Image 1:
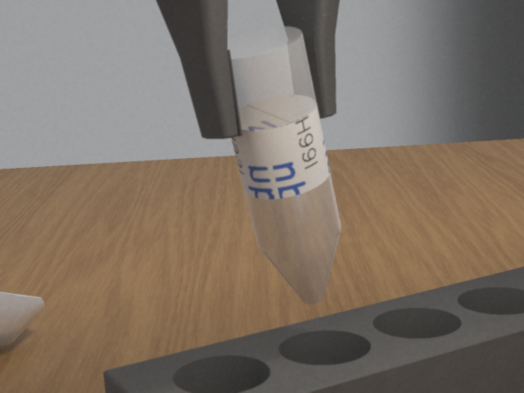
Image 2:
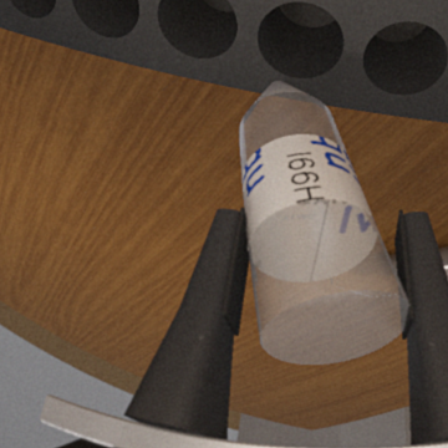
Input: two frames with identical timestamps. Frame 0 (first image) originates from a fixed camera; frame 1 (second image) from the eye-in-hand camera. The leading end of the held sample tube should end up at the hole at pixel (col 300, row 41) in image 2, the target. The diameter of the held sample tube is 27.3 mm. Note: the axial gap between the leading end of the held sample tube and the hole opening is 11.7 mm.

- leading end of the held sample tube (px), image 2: (278, 89)
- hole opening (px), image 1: (324, 347)
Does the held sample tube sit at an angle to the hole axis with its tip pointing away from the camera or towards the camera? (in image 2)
away
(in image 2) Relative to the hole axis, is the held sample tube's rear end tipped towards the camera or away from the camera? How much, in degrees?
towards, 8°
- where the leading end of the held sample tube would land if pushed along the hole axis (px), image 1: (314, 332)
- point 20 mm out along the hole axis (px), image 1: (321, 287)
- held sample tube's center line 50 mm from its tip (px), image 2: (301, 193)
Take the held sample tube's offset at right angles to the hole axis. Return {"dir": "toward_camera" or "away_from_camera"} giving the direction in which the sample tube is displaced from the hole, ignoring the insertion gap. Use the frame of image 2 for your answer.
{"dir": "away_from_camera"}
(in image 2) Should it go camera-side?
Yes.
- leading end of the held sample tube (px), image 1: (313, 298)
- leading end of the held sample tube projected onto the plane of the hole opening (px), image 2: (283, 71)
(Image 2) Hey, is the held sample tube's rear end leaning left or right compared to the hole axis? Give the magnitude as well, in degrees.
right, 13°
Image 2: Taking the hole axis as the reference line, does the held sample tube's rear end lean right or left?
right
